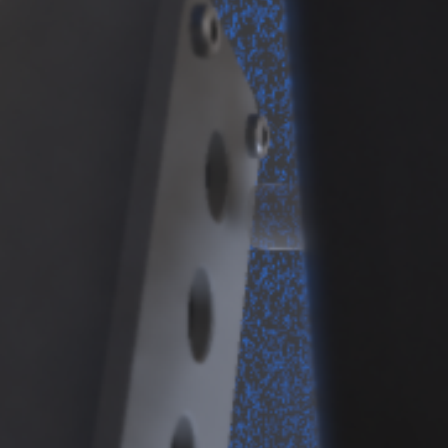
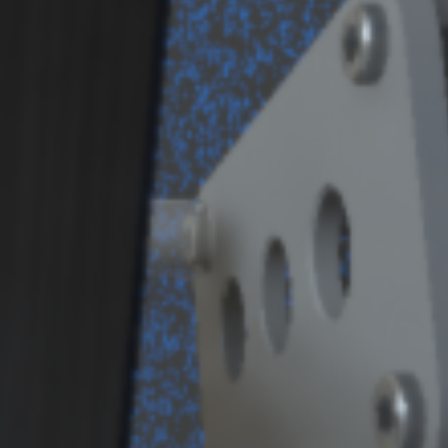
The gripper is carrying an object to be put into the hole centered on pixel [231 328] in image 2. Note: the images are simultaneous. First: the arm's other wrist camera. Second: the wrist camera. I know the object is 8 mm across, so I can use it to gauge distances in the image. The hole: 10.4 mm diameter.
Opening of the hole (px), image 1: [218, 175]
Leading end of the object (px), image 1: [254, 215]
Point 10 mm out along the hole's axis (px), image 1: [306, 177]
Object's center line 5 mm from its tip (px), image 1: [295, 217]
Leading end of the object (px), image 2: [207, 238]
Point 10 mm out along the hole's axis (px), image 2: [134, 329]
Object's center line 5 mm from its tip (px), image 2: [158, 239]
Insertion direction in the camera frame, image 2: [1.00, -0.01, 0.08]
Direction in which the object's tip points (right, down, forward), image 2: [0.99, -0.03, 0.11]
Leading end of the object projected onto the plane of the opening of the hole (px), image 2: [228, 238]
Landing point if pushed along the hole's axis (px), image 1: [235, 215]
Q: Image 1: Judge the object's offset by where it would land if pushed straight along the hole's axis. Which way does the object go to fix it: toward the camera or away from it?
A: Toward the camera, 8 mm.
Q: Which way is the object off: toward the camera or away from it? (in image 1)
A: Away from the camera, 8 mm.
